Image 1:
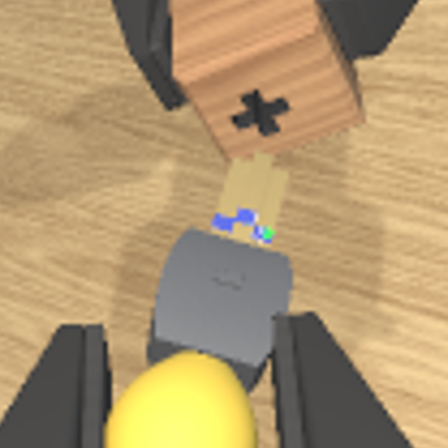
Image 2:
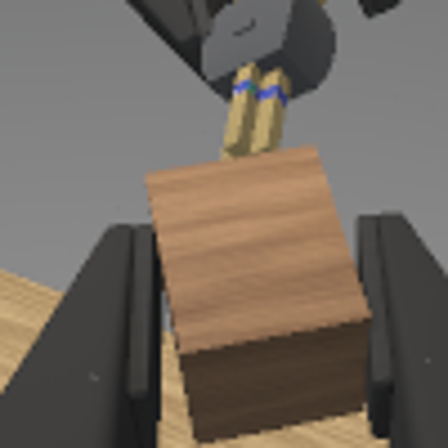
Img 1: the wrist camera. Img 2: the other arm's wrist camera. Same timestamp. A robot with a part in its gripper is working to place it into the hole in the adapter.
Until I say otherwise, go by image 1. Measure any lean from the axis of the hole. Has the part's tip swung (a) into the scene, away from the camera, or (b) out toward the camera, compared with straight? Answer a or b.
b
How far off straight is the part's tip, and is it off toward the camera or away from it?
7°, toward the camera
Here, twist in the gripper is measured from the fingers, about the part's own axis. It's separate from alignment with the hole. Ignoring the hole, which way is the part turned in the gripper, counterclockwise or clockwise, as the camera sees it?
It's turned clockwise in the gripper.
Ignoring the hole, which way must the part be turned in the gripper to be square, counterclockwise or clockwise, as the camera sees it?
It must be turned counterclockwise in the gripper.
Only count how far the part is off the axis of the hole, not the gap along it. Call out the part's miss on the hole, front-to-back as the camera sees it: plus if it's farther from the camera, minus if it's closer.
+2 mm
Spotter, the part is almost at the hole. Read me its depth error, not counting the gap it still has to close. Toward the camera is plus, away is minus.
-2 mm
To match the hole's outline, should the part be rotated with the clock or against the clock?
against
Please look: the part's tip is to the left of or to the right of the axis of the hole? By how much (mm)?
Left, 1 mm
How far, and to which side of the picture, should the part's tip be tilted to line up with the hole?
17° to the left
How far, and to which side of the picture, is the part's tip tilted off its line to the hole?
17° to the right
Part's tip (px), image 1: (260, 170)
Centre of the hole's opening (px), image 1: (260, 113)
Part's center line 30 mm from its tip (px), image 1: (203, 365)
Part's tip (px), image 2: (248, 162)
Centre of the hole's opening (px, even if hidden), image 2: (250, 206)
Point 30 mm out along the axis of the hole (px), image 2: (207, 44)
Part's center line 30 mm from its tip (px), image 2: (275, 11)
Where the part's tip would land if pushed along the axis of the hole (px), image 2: (261, 213)
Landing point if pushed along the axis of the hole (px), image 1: (255, 126)
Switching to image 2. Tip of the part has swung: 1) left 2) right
1
